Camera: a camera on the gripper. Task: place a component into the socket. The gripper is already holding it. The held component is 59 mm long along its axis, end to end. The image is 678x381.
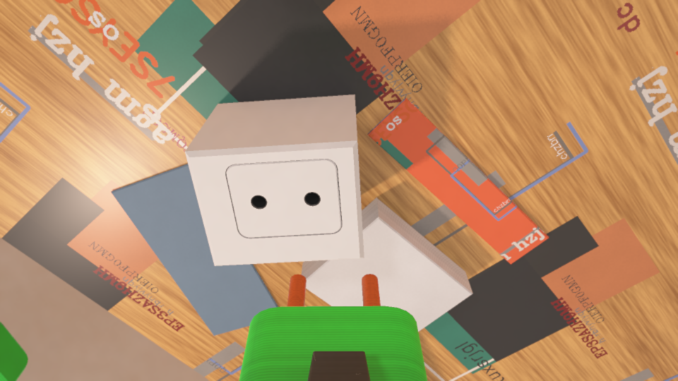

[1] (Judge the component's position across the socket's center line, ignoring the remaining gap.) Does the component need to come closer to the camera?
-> No.
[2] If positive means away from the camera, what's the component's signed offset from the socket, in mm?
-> -5.2 mm
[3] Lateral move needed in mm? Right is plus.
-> -17.5 mm
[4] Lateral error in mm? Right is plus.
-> 17.5 mm
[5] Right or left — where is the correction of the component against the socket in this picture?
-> Left
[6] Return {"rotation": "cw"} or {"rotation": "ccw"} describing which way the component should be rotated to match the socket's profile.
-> {"rotation": "ccw"}
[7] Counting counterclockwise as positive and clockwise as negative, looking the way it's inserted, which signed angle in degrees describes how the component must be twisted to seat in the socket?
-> 4°
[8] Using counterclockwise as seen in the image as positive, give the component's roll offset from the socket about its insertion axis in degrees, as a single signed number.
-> -4
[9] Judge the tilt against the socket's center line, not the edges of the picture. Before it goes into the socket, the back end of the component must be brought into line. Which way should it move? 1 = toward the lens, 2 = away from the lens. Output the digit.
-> 1
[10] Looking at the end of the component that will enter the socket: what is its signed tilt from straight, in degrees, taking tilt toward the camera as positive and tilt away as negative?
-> 3°
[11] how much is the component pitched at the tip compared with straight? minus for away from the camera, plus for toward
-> +3°
